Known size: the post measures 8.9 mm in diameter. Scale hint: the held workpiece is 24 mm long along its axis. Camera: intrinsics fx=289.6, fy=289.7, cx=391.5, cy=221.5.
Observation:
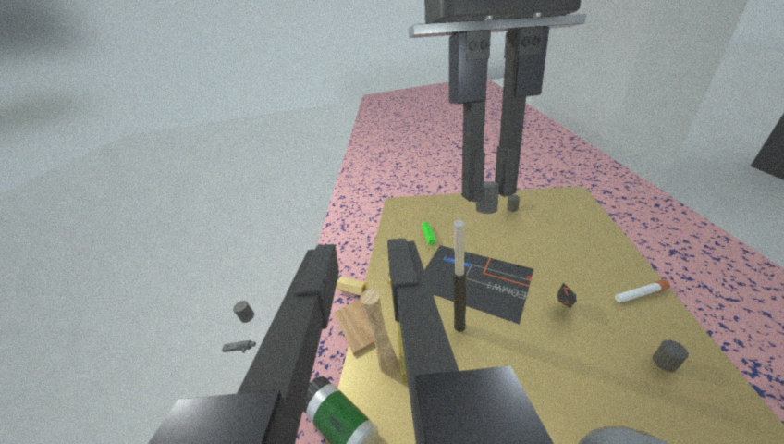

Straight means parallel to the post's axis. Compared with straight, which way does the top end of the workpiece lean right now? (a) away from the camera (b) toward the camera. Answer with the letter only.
a

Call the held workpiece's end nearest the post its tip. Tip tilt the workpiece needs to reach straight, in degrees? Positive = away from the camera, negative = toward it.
+13°

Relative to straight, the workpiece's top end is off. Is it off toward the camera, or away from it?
away

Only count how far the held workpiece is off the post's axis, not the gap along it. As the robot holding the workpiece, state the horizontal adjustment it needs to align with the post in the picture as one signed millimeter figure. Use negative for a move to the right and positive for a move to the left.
+22.8 mm

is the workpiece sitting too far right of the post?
yes

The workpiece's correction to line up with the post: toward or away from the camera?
Toward
